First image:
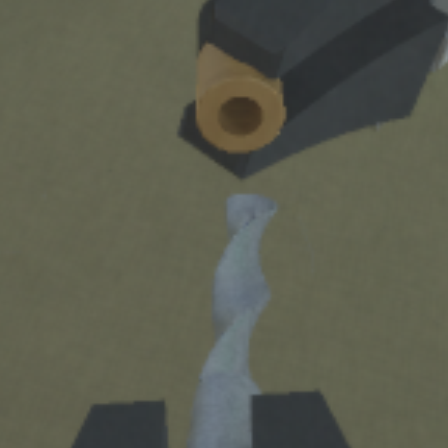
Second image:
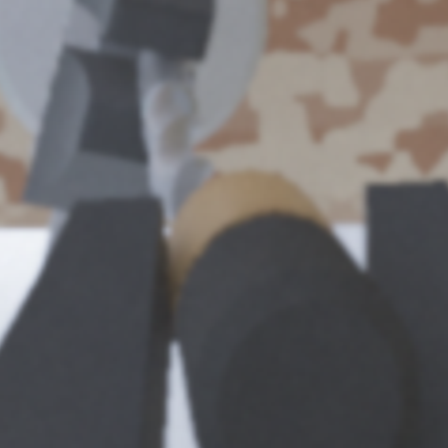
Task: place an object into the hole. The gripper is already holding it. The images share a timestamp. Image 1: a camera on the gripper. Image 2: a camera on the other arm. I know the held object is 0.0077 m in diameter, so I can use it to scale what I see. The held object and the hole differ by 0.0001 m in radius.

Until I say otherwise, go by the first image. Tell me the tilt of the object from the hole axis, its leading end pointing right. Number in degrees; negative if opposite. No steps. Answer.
6

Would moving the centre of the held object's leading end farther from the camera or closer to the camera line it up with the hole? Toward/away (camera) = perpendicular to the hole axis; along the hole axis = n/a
farther

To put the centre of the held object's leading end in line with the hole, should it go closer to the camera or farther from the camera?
farther

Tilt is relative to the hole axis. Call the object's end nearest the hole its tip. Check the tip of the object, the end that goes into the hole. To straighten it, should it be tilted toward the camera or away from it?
Toward the camera

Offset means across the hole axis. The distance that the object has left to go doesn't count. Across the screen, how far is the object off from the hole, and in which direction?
1.1 mm to the right

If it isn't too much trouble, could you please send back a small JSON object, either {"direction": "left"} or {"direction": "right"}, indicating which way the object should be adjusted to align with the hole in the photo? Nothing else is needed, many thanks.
{"direction": "left"}
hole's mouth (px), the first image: (240, 116)
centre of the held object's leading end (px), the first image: (252, 204)
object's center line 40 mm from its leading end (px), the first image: (225, 417)
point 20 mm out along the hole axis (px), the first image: (244, 185)
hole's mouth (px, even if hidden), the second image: (247, 257)
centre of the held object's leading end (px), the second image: (186, 194)
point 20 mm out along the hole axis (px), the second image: (226, 209)
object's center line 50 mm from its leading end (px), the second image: (166, 87)
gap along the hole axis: 29.5 mm
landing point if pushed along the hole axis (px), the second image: (206, 261)
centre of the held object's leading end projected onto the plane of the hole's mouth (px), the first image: (245, 98)

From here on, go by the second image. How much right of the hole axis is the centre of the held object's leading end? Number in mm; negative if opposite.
-3.7

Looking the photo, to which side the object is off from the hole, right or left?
Left
